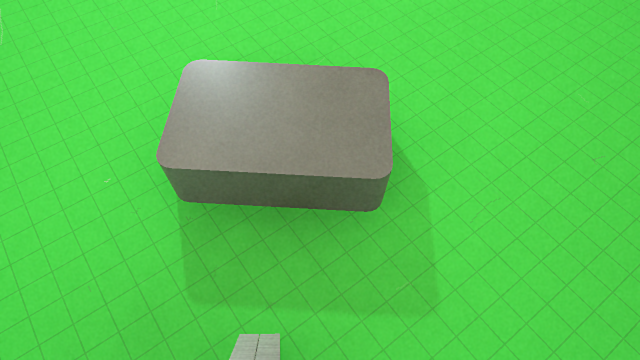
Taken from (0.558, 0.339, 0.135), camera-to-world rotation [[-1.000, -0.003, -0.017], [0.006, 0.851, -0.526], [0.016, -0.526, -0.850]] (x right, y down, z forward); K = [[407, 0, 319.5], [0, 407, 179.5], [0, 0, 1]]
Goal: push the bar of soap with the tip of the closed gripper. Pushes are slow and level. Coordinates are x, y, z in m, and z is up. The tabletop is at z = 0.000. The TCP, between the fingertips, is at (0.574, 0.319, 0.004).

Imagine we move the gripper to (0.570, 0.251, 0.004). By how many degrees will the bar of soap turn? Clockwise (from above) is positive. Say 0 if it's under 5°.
0

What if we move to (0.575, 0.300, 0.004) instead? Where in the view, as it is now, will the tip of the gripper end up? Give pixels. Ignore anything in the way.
(261, 289)

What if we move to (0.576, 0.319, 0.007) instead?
(251, 350)
